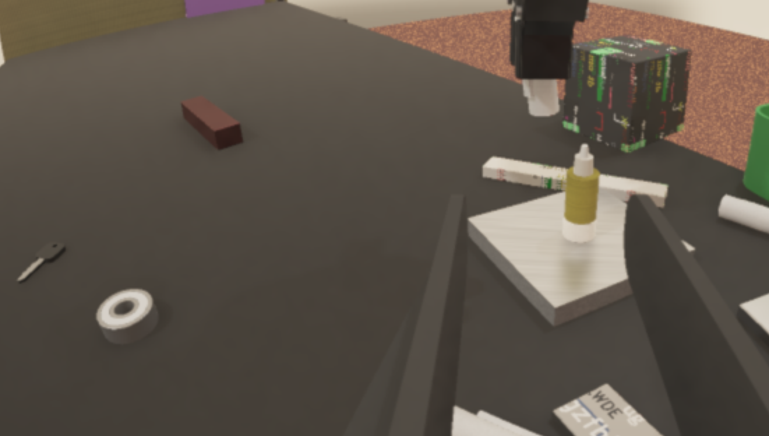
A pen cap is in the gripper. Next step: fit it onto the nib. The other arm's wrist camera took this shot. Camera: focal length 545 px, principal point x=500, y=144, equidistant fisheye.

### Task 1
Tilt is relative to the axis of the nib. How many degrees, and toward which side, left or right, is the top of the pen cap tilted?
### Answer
7 degrees, left
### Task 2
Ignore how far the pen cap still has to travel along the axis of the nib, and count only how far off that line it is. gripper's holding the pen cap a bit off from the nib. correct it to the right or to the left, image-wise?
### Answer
to the right
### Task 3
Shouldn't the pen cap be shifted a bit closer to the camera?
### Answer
No
